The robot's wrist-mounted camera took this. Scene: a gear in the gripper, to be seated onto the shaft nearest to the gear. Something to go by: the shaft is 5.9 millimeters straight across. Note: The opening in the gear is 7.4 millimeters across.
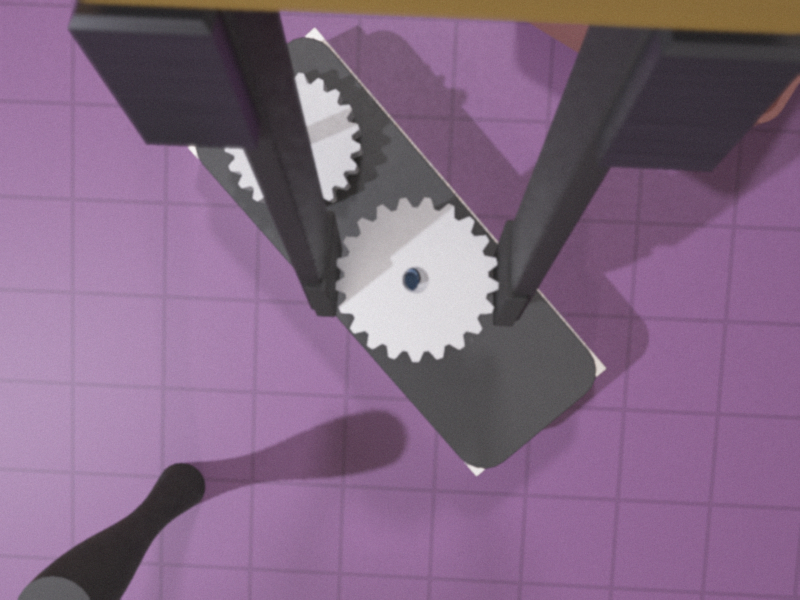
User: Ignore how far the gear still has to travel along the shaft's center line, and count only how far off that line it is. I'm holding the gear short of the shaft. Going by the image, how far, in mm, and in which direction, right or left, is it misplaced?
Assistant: 2 mm, right
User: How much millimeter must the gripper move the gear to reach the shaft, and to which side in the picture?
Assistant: 2 mm to the left
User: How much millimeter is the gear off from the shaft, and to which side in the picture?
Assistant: 2 mm to the right
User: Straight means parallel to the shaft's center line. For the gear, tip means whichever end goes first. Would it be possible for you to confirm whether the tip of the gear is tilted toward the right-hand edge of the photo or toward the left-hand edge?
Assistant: It is tilted toward the right-hand edge.
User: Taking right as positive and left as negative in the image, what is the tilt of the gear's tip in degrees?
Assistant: 3°
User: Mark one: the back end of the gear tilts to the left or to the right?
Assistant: left
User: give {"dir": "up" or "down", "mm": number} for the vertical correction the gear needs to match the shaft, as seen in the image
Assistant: {"dir": "down", "mm": 1}
